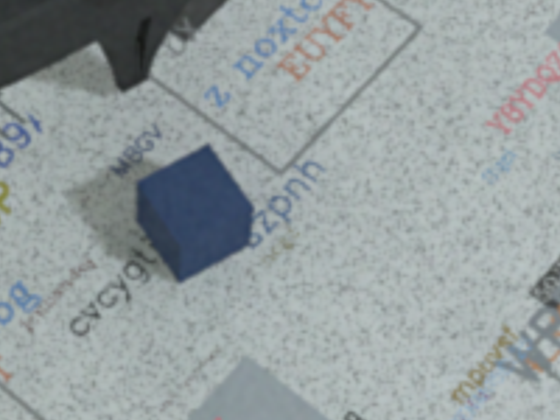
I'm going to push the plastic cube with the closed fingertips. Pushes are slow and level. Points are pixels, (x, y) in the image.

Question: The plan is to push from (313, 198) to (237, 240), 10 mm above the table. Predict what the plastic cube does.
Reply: It slides, and turns clockwise by about 30° (seen from above).
